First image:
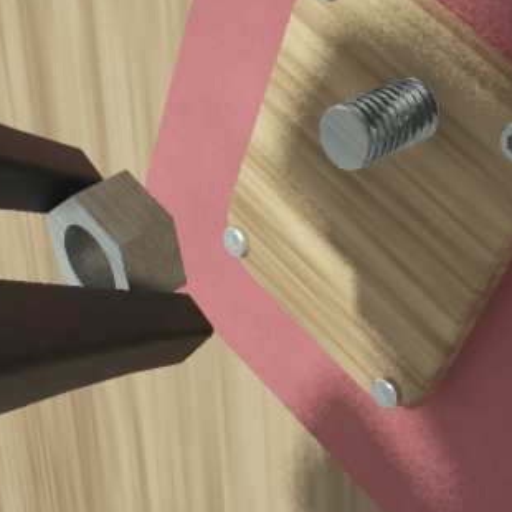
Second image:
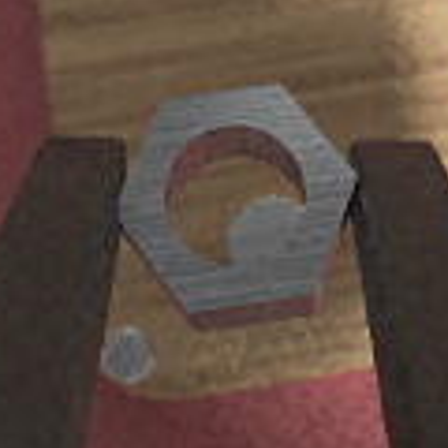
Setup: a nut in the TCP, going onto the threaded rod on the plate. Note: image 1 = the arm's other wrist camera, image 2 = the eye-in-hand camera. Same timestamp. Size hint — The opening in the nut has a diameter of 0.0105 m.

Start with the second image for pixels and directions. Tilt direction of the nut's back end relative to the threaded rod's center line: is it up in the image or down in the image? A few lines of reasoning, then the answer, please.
Leading end at (239, 221)
10 mm back along its center line: (234, 188)
If it were straight, that would be at (239, 203)
The difference has a component of 15.3 px up in the image
At about 13.87 px/mm, that's 15.3 / 13.87 = 1.1 mm
Its back end leans asin(1.1 / 10) = 6° that way, so its leading end points down in the image
=> Up

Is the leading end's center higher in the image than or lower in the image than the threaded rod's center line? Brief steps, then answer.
Leading end at (239, 221), threaded rod at (272, 242)
Gap along the axis ≈ 40.9 mm
Pushed straight on, it lands at (239, 274)
Its miss has a component of 32.0 px down in the image
Scale that way ≈ 9.77 px/mm
Offset = 32.0 / 9.77 = 3.3 mm
=> Lower

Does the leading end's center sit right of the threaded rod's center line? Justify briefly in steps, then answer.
Leading end at (239, 221), threaded rod at (272, 242)
Gap along the axis ≈ 40.9 mm
Pushed straight on, it lands at (239, 274)
Its miss has a component of 33.9 px left
Scale that way ≈ 9.43 px/mm
Offset = 33.9 / 9.43 = 3.6 mm
=> No

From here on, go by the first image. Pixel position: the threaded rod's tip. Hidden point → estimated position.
(342, 138)

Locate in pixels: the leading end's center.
(143, 235)

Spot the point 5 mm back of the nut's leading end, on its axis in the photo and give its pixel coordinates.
(111, 251)

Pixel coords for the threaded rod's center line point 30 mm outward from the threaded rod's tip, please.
(184, 203)

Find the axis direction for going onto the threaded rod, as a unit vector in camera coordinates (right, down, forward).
[0.78, -0.38, 0.50]

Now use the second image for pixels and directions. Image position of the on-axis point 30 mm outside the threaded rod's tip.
(280, 199)

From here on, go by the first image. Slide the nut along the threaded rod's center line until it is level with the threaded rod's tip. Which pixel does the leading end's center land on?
(366, 141)
